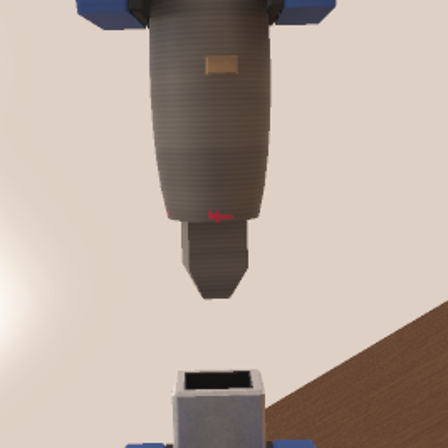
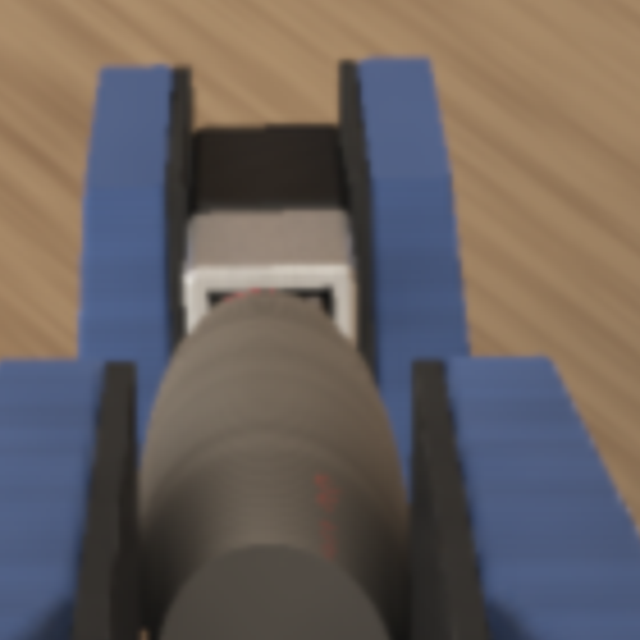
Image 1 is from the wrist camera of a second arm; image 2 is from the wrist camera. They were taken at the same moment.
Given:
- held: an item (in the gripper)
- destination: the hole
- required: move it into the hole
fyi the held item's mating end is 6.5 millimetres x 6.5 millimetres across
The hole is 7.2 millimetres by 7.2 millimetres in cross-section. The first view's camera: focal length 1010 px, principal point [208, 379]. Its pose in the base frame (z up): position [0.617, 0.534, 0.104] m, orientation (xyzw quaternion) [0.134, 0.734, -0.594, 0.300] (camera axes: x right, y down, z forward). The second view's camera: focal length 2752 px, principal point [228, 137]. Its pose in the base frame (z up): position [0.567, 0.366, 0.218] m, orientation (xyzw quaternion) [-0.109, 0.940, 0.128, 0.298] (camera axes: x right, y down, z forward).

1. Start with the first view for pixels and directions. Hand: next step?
Roll the item 8 degrees clockwise, as seen from its back end. Shift the item 4.2 mm toward the camera. Then push it straight in.
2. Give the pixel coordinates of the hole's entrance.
[218, 380]
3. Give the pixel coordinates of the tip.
[215, 296]
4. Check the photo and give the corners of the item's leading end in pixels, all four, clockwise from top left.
[200, 294], [225, 293], [230, 298], [203, 299]
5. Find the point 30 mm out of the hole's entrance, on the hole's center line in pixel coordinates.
[211, 100]
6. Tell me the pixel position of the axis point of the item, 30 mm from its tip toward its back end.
[208, 15]
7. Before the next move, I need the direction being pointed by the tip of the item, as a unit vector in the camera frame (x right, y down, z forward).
[0.02, 0.97, 0.26]
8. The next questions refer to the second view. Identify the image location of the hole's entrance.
[272, 347]
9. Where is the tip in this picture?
[270, 336]
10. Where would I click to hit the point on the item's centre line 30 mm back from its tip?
[275, 586]
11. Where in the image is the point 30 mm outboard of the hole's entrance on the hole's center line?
[277, 582]
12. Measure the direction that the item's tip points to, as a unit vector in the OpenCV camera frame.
[0.01, -0.31, 0.95]
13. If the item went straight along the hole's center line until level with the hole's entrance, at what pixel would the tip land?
[268, 281]
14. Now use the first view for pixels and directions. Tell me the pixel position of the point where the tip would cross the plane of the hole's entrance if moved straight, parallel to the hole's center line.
[216, 370]
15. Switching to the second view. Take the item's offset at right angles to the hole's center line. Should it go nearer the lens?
No
